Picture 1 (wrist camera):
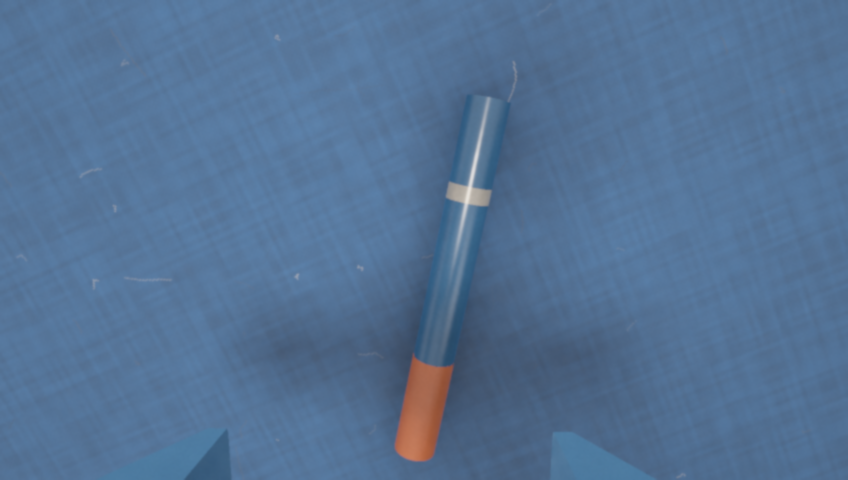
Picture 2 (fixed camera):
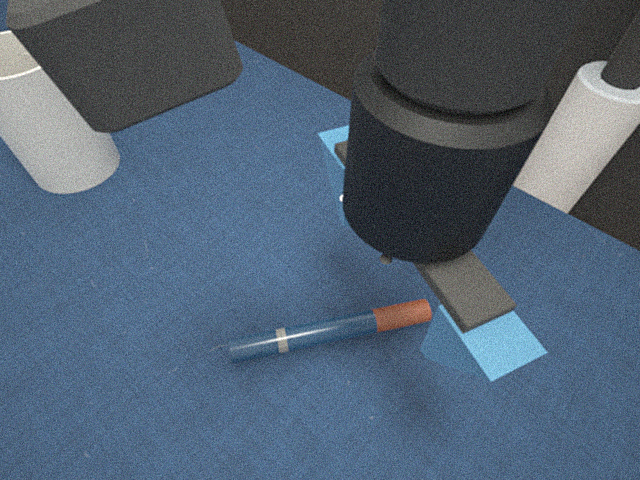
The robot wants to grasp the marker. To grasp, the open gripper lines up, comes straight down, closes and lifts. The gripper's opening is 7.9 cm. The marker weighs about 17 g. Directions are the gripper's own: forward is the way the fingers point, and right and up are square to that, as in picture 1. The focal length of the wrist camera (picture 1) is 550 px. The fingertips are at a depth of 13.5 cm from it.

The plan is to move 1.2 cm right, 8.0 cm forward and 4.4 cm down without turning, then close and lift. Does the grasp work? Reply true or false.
true

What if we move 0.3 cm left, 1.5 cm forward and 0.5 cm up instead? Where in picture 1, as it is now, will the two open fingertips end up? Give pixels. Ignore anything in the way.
(237, 409) and (528, 412)
